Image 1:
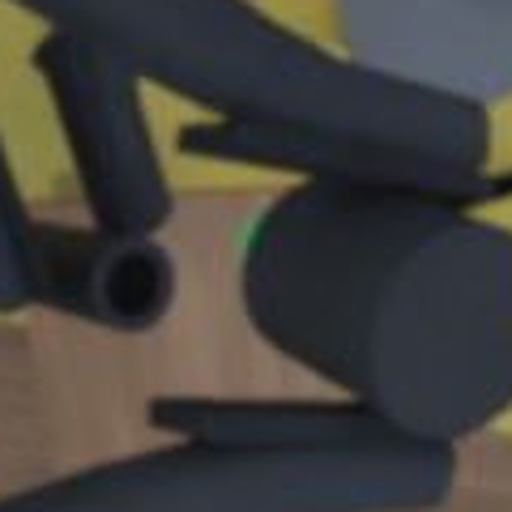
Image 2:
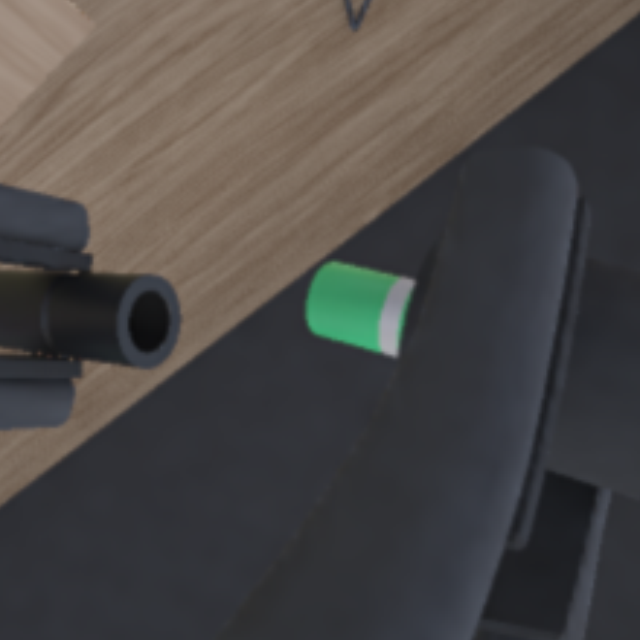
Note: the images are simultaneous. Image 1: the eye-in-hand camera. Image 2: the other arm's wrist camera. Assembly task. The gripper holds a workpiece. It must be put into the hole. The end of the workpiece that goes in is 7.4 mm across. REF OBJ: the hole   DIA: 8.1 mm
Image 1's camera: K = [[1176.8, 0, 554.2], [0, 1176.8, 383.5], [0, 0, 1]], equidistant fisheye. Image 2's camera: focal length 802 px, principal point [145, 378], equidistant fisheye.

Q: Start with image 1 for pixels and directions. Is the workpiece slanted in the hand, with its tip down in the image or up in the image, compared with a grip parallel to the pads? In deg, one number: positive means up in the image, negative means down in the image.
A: +11
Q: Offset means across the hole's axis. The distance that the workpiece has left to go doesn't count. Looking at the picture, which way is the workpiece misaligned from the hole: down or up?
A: Up
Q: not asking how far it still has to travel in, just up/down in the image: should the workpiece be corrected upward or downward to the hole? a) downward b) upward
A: a
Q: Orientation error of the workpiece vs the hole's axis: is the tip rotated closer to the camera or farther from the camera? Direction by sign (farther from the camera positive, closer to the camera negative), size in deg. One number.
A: +5
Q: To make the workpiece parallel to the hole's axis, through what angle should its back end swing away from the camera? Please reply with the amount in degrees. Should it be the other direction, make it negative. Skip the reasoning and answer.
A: +5
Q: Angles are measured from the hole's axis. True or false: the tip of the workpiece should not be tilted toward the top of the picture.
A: True
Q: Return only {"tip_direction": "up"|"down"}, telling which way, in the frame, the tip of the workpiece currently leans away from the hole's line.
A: {"tip_direction": "up"}
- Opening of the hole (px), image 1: [134, 284]
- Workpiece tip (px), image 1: [269, 241]
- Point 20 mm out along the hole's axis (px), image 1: [217, 304]
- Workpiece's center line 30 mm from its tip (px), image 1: [431, 317]
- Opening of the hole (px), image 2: [150, 321]
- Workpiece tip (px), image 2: [324, 297]
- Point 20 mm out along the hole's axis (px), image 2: [282, 334]
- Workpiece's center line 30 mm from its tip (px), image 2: [618, 377]
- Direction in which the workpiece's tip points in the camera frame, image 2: [-0.76, -0.27, 0.59]
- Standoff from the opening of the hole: 28.7 mm
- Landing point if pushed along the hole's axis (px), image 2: [117, 285]
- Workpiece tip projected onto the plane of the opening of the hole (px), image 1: [141, 222]
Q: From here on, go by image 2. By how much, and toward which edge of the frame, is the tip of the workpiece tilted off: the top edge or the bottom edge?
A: 9° toward the top edge
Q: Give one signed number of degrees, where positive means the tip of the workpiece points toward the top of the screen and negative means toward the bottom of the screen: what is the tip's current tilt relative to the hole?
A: 9
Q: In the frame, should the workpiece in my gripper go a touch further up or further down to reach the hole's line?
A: down
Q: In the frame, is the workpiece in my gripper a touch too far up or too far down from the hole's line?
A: up
